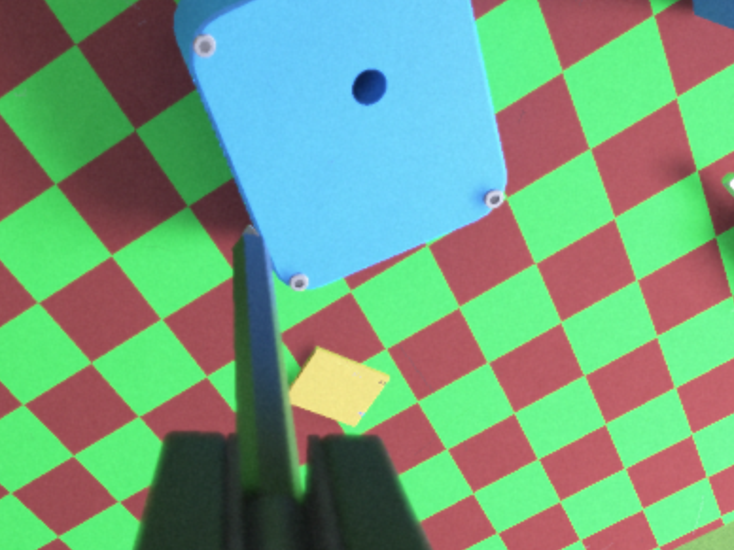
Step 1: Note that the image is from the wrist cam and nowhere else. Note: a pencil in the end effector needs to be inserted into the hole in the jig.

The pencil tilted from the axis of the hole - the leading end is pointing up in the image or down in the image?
Down

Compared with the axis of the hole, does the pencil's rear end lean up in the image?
Yes

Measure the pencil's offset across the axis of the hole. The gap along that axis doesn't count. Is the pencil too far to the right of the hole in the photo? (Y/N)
N

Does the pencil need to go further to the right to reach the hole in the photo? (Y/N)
Y

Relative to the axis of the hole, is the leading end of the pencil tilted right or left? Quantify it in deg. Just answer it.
Right, 8.9°

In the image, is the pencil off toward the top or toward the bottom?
Bottom

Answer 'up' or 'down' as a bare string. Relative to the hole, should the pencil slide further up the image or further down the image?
up

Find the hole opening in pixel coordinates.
(369, 87)

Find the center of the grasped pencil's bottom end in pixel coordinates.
(249, 226)

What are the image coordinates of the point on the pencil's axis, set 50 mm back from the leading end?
(254, 299)

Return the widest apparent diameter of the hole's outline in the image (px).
39 px

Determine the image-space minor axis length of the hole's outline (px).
33 px

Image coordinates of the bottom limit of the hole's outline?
(367, 105)

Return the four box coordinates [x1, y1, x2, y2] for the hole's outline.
[351, 68, 386, 105]

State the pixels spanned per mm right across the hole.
3.8

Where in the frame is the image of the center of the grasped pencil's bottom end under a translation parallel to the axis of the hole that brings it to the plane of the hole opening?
(235, 194)

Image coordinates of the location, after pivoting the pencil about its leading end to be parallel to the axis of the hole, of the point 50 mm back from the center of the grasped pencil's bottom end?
(292, 329)

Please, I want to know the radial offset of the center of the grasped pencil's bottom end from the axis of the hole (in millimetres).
43.3 mm

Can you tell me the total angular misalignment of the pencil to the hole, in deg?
11.9°
